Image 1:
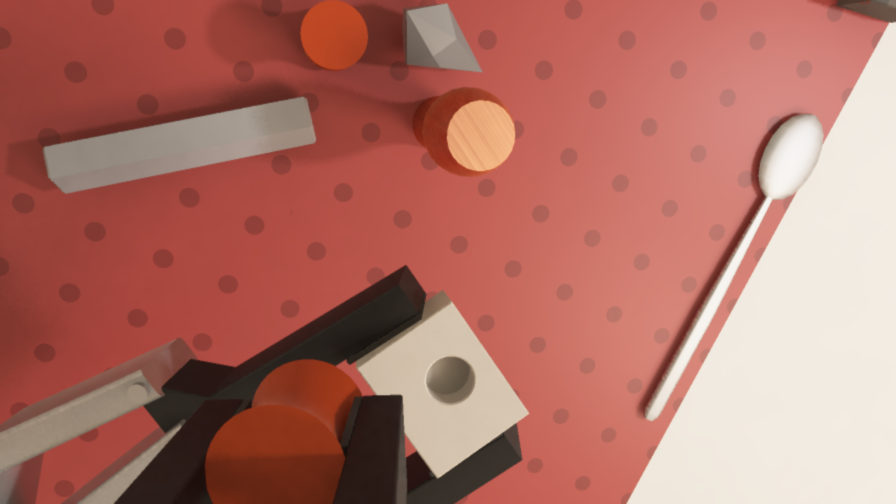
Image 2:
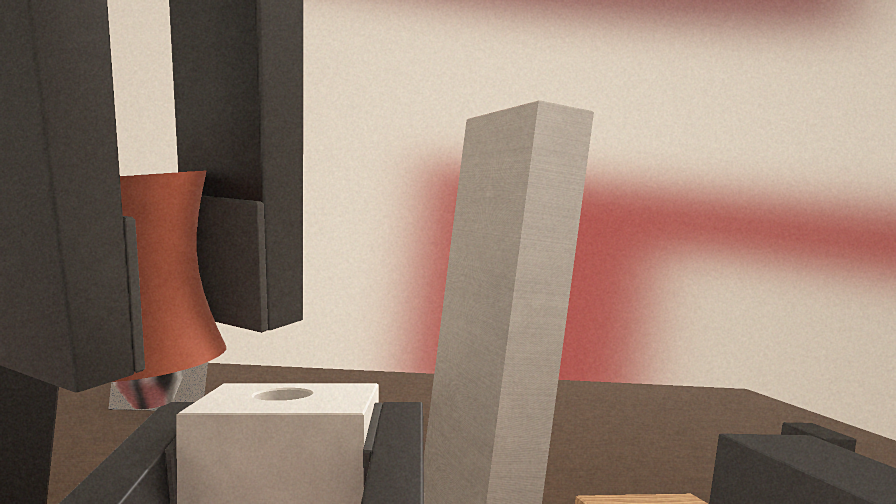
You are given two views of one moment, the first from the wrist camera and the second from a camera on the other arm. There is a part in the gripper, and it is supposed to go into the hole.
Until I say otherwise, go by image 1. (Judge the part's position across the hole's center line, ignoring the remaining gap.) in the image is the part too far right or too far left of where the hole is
too far left
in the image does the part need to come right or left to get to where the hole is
right
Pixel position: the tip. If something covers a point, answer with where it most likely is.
(315, 404)
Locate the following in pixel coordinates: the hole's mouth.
(450, 380)
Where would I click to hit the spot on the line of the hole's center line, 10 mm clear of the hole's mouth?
(456, 394)
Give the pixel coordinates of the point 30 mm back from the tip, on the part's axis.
(282, 462)
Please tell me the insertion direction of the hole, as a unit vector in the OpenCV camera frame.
[-0.13, -0.11, 0.99]
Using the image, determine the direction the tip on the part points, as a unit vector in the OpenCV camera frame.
[0.00, -0.12, 0.99]
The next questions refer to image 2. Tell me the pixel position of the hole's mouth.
(282, 393)
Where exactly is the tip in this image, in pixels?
(152, 402)
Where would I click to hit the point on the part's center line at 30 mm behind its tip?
(127, 207)
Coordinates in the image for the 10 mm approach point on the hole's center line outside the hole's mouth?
(282, 341)
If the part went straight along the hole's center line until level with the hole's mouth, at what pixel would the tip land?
(153, 430)
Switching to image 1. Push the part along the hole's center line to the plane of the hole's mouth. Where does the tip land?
(316, 398)
